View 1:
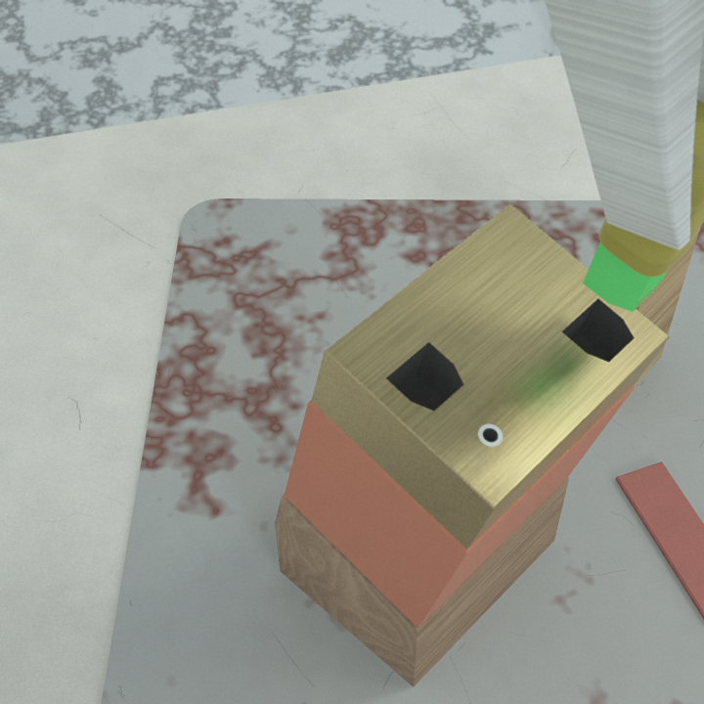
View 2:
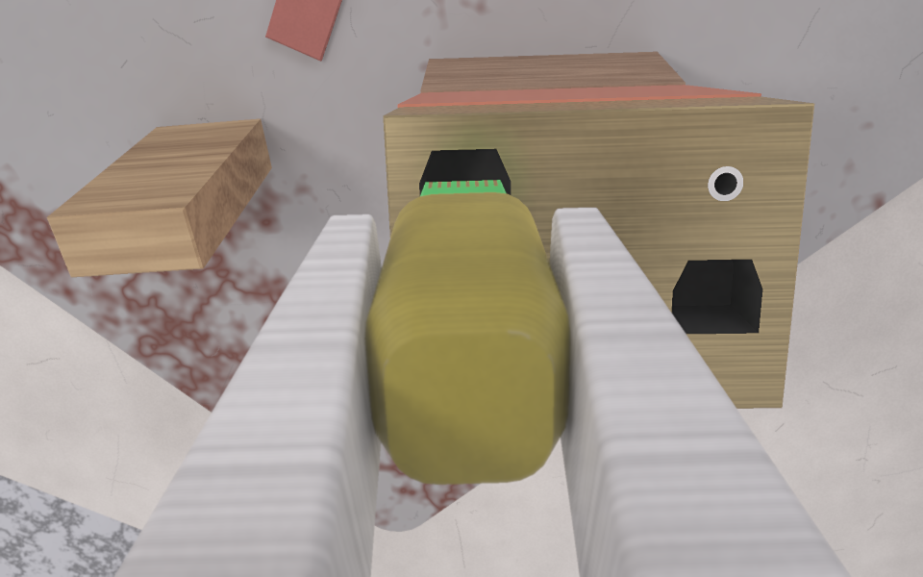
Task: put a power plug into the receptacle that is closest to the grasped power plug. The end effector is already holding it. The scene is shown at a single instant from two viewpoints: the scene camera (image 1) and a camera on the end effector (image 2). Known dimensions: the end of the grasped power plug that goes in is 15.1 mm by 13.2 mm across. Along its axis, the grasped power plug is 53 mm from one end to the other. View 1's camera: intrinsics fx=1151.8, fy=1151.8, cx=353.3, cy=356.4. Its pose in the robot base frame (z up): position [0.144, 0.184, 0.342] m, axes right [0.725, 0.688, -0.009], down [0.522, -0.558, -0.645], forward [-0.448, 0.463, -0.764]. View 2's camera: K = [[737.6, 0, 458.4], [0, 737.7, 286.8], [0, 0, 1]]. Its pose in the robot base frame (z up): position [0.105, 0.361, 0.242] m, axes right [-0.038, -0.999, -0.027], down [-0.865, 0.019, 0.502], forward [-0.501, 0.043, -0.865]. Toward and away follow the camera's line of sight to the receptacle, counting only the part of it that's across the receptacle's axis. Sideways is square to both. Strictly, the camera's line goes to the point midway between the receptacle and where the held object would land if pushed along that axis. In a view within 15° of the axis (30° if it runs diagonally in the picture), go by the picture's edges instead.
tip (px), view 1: [623, 283]
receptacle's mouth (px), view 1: [600, 332]
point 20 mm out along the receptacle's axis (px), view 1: [629, 287]
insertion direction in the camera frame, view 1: [-0.16, 0.51, 0.85]
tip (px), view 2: [464, 225]
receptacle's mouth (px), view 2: [465, 190]
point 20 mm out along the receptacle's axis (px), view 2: [461, 213]
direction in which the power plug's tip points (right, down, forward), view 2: [0.00, -0.36, 0.93]
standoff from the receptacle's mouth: 20 mm
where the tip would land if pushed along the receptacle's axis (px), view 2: [467, 200]
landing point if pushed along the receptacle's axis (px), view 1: [594, 328]

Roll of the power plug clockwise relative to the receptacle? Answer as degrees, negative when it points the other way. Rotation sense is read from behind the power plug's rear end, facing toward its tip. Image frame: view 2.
0

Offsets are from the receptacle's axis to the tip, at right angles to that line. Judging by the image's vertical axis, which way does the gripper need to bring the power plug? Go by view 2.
Up

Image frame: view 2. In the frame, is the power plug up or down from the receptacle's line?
It's down from the line in the frame.

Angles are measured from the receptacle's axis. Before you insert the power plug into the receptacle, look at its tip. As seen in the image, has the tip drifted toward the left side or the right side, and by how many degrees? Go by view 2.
The left side, 2 degrees

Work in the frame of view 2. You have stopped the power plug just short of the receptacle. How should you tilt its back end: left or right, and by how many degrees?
Left, 2°

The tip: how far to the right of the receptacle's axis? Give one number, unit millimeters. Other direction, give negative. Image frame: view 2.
0

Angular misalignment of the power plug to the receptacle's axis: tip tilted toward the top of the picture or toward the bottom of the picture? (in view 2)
up

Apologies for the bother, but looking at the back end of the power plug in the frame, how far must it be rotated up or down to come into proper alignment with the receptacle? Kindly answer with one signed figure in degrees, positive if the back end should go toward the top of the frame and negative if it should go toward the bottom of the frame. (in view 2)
+4°

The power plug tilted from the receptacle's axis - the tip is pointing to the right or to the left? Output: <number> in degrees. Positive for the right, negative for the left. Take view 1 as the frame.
4

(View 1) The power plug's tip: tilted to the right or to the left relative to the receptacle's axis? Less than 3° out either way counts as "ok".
right
